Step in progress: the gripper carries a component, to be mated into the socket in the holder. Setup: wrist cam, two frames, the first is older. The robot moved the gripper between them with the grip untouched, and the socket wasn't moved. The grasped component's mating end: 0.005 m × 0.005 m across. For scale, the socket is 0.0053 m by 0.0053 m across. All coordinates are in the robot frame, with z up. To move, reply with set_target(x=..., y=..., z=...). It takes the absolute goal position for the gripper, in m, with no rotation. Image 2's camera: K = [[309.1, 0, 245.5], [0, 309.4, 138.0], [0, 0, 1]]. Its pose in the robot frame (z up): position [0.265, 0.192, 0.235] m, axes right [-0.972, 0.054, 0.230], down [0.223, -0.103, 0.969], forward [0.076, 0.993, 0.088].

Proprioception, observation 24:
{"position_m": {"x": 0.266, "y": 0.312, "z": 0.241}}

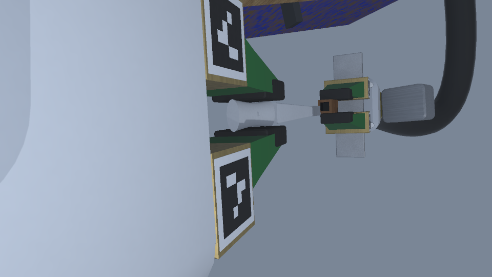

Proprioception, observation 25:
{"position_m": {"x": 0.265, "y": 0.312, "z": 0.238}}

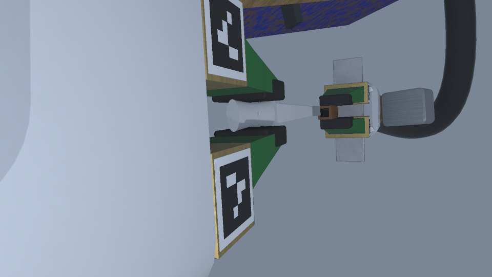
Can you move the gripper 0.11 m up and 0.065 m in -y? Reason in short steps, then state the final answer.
Now at {"x": 0.265, "y": 0.312, "z": 0.238}
Move by {"x": 0.000, "y": -0.065, "z": 0.110}
x: 0.265 + 0.000 = 0.265
y: 0.312 - 0.065 = 0.247
z: 0.238 + 0.110 = 0.348
Final answer: set_target(x=0.265, y=0.247, z=0.348)
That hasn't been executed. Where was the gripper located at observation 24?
{"x": 0.266, "y": 0.312, "z": 0.241}
